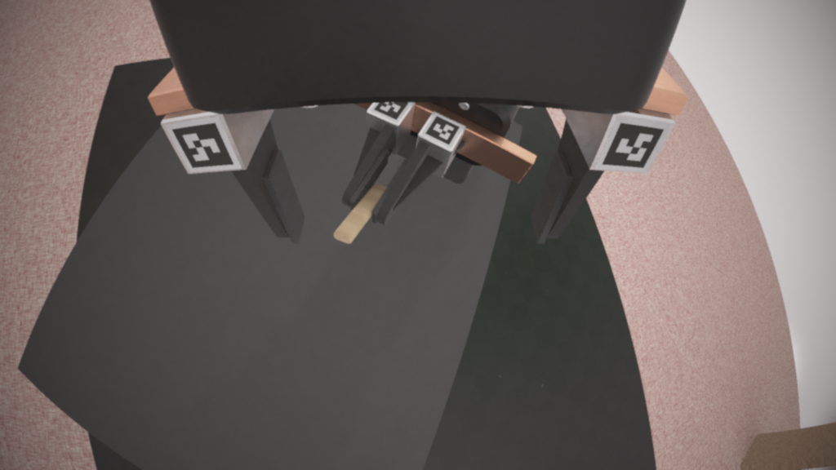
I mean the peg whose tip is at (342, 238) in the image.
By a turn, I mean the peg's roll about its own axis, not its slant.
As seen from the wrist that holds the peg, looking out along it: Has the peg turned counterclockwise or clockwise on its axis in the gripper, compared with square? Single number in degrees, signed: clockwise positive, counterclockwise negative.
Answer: 10
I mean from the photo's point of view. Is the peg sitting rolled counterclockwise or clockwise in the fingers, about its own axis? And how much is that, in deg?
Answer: counterclockwise, 10°
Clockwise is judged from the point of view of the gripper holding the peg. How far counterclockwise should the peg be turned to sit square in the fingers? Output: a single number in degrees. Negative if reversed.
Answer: 10
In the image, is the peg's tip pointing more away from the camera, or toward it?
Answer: toward
